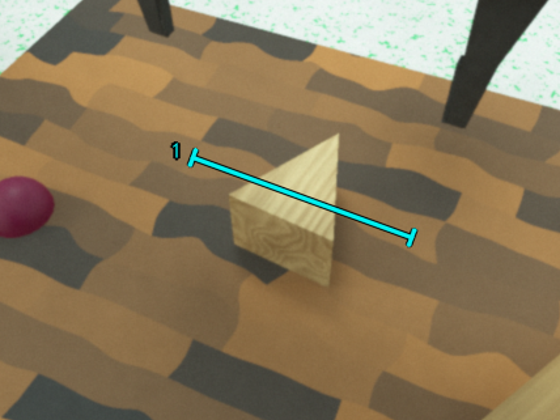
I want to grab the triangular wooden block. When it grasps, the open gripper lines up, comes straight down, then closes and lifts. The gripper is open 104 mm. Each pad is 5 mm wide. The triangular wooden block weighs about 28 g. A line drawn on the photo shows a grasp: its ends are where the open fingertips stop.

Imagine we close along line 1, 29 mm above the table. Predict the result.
It's held firmly, and lifts cleanly.
